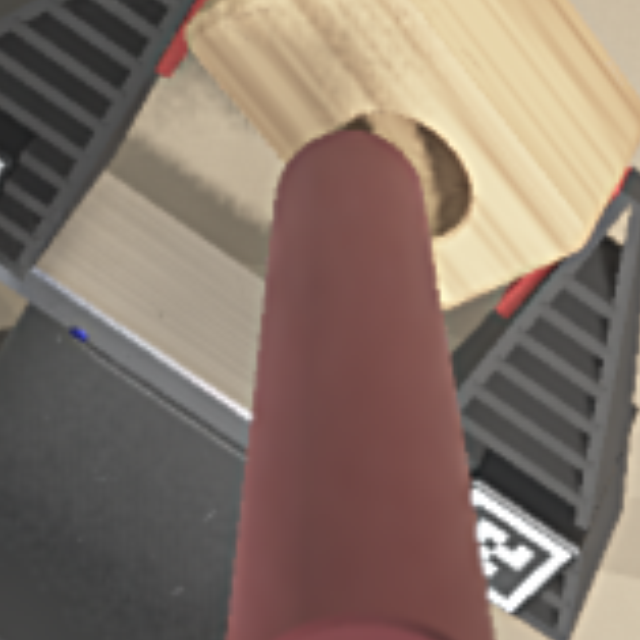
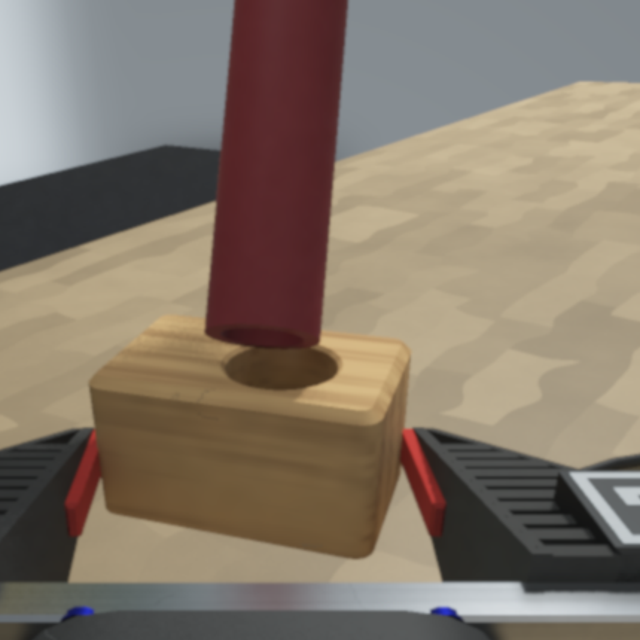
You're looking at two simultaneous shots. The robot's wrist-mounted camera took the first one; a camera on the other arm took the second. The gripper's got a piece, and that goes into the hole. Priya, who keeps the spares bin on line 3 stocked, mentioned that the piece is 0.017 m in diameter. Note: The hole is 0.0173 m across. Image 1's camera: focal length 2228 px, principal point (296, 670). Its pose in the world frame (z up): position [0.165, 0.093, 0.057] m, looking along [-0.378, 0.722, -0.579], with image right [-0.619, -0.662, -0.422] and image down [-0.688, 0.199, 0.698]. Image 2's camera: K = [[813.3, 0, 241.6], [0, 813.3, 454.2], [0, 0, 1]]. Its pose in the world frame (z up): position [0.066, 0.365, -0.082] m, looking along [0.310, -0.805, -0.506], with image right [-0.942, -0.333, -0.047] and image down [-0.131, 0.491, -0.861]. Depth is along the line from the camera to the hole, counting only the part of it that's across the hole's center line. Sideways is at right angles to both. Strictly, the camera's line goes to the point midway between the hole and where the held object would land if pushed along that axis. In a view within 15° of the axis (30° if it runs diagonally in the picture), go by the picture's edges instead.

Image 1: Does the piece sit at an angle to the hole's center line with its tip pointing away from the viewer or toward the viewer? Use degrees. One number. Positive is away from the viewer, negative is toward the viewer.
34
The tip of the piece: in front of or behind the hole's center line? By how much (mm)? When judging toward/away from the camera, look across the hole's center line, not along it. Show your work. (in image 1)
Image 1: tip at (349, 205), hole at (397, 180)
Image 2: tip at (262, 337), hole at (281, 363)
Let g be the gap along the axis, d the offset away from image 1's camera, and s the offset to the right in image 1
s ≈ -3.0 mm
In image 1 it looks 5.3 mm out along the axis: 0.69 g + 0.73 d + 0.01 s = 5.3
In image 2 it looks 3.8 mm out along the axis: 0.91 g - 0.41 d + 0.04 s = 3.8
Solving: g = 5.3 mm, d = 2.3 mm
Answer: Behind, 2.3 mm
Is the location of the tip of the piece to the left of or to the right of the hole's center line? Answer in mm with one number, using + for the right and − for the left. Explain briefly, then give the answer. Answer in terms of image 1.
Tip at (349, 205), hole at (397, 180)
Gap along the axis ≈ 5.3 mm
Pushed straight in, it lands at (367, 178)
Its miss has a component of 26.6 px to the left
Scale that way ≈ 8.82 px/mm
Offset = 26.6 / 8.82 = 3.0 mm
Answer: -3.0
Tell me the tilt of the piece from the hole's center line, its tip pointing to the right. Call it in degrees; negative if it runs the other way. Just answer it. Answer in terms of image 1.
-8
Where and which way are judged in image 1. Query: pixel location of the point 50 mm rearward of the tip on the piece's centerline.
(352, 330)
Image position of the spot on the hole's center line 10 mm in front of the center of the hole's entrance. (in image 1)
(363, 233)
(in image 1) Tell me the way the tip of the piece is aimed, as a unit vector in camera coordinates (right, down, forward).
[0.02, -0.42, 0.91]
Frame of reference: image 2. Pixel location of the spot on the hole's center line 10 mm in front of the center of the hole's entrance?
(281, 300)
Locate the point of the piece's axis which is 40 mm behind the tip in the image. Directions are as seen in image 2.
(285, 71)
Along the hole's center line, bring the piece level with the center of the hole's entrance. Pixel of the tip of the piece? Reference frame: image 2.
(262, 370)
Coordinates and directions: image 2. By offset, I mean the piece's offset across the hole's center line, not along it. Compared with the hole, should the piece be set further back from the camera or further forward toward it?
Further back
